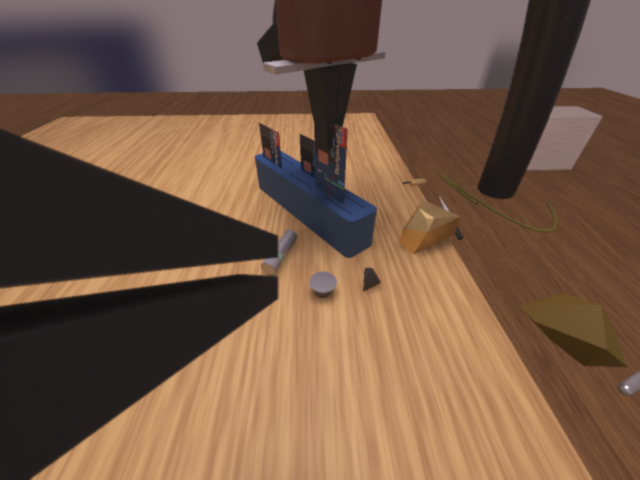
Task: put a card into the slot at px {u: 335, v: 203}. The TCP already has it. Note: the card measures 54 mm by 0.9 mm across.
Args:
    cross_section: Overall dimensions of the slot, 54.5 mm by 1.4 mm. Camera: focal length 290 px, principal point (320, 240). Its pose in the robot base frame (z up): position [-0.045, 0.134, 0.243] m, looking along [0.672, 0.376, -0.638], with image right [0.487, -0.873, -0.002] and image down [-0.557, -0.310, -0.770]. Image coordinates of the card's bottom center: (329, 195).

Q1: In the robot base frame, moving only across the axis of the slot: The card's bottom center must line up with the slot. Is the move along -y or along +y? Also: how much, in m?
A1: 0.013 m -y

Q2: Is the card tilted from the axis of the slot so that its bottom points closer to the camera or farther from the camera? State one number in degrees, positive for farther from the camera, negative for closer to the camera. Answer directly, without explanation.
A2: -1

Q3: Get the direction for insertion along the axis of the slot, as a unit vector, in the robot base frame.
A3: [0.00, 0.00, -1.00]

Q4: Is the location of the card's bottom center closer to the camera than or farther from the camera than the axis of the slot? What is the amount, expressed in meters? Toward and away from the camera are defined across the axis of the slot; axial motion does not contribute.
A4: 0.012 m farther

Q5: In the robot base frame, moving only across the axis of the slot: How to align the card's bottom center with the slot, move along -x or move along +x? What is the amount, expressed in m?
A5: 0.007 m -x

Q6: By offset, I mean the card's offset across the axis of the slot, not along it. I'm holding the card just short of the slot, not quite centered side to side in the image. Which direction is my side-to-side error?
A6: Leftward.

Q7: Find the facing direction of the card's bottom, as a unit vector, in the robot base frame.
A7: [-0.01, -0.01, -1.00]
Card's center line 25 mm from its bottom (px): (329, 176)
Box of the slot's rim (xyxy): [321, 194, 351, 213]
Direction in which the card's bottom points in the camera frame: [0.01, 0.78, 0.63]
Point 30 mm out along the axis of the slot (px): (336, 181)
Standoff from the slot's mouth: 0.004 m
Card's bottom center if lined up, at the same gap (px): (335, 200)
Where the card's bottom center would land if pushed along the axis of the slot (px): (328, 198)
